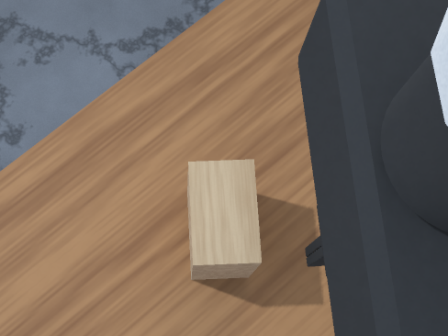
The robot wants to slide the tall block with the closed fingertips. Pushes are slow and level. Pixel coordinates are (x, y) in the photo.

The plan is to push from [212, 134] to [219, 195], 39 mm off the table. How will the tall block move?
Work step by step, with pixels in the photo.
In the photo, it goes mostly down.
The center of mass is at [220, 223].
The push's line passes through the center of mass.
Pushing down, through the center of mass, slides it with almost no turn.
Answer: It slides along with almost no turn.
